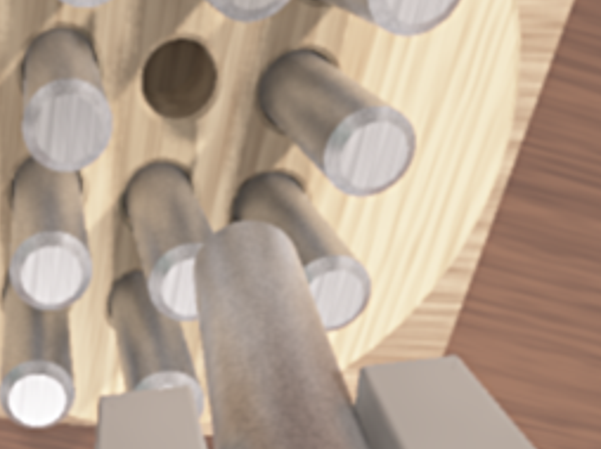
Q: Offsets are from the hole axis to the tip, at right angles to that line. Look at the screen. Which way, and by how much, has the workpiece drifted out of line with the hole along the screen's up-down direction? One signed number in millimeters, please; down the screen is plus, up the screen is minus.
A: +10.6 mm
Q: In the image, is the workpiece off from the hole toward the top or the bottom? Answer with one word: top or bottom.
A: bottom
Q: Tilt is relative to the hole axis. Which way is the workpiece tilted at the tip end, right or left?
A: Right
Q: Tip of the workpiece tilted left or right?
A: Right
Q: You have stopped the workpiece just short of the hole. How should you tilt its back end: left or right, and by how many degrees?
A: Right, 5°
